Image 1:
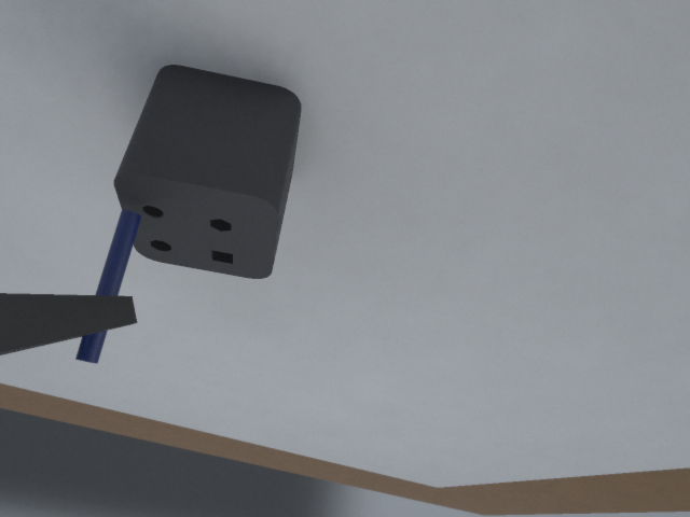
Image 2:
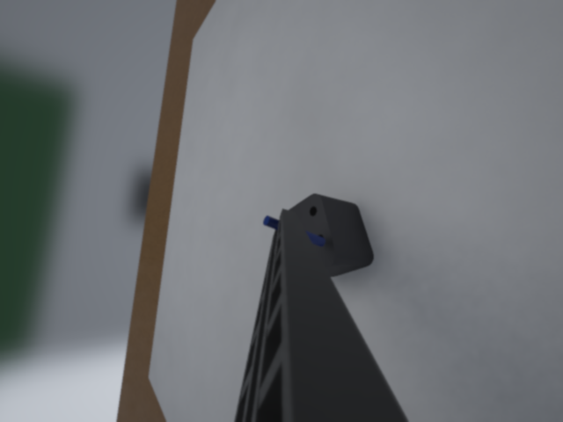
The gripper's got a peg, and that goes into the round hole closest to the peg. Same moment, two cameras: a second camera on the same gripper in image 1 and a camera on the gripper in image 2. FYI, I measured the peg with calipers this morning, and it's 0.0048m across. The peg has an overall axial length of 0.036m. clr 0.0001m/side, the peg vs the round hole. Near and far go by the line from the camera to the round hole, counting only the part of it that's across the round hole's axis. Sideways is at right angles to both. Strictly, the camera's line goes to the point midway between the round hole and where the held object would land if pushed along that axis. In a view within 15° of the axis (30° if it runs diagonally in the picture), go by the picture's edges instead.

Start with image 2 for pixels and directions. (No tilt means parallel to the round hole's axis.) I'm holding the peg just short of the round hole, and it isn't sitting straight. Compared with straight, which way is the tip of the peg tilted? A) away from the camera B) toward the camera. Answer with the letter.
B
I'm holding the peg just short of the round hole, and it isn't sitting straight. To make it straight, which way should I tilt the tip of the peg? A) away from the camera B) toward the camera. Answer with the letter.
A
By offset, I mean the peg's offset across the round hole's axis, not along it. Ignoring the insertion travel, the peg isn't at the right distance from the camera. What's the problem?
It's too close to the camera.
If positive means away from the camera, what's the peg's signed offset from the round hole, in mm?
-5 mm
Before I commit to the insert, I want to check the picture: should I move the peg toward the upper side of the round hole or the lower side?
Move it toward the upper side in the picture.
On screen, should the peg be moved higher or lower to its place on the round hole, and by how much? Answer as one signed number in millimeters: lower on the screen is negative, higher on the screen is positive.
+1 mm
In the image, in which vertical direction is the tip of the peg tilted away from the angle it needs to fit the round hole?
Down
